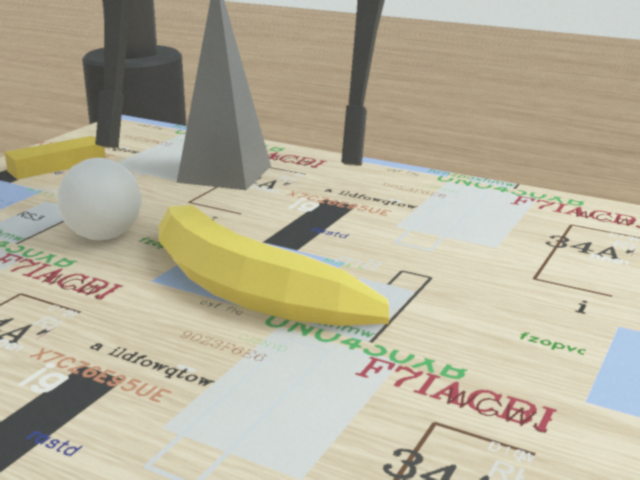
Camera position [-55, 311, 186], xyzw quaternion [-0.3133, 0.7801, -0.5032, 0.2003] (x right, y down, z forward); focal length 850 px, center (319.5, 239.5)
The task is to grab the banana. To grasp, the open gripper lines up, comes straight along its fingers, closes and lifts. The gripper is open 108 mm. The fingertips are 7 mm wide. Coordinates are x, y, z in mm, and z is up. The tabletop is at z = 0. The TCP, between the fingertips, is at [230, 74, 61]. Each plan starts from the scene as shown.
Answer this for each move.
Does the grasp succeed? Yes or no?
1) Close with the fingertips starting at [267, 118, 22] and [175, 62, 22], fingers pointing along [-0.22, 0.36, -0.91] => No
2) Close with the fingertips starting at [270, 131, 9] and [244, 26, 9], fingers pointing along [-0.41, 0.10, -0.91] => Yes
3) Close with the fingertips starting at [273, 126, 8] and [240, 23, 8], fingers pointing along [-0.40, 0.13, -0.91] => Yes
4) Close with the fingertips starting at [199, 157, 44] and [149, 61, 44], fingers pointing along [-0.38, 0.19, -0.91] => No
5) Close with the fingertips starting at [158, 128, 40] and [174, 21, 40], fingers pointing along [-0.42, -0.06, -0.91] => No
